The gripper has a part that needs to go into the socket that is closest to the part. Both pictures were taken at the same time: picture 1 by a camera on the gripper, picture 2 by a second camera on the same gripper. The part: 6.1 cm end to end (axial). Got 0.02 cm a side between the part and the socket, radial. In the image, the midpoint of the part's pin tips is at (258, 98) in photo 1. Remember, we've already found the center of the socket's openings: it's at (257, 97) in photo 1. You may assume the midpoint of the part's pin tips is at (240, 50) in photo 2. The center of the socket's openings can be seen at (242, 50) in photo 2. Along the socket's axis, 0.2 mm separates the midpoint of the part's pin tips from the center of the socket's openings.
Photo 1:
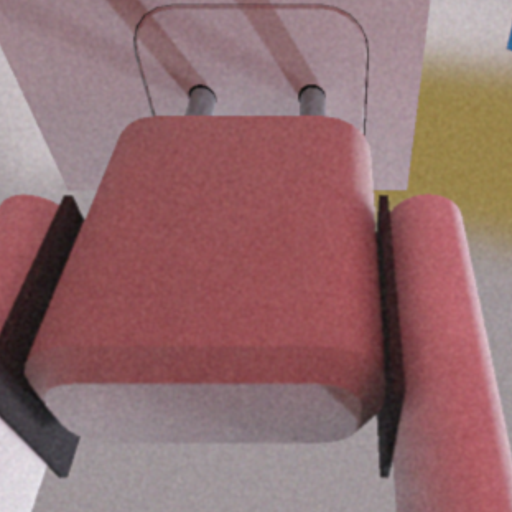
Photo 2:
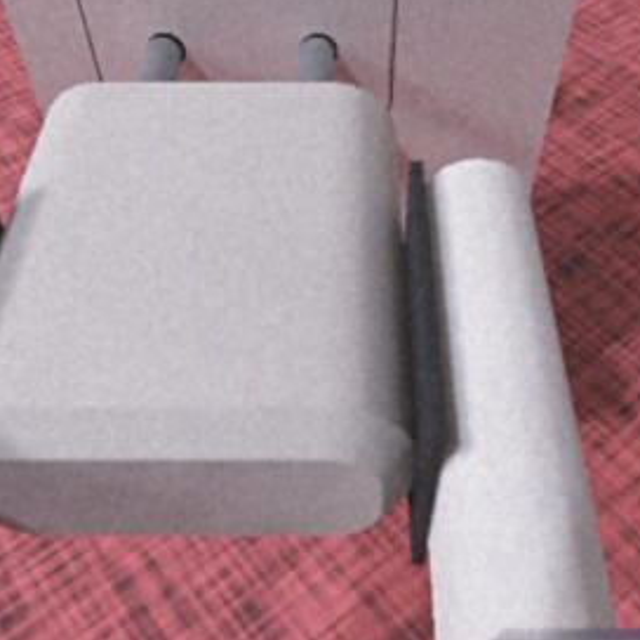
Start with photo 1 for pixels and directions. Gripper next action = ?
It's lined up and straight, so push it straight in.
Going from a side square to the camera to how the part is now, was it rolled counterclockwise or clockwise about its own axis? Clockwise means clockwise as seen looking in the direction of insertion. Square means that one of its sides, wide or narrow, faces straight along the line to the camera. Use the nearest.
Counterclockwise
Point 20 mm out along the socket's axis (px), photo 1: (246, 169)
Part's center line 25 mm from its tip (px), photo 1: (243, 192)
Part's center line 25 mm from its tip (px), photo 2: (220, 185)
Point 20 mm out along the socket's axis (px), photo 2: (226, 154)
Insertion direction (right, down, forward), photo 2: [0.01, -0.78, 0.62]
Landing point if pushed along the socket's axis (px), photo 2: (240, 49)
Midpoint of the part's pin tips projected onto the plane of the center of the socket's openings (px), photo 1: (258, 97)
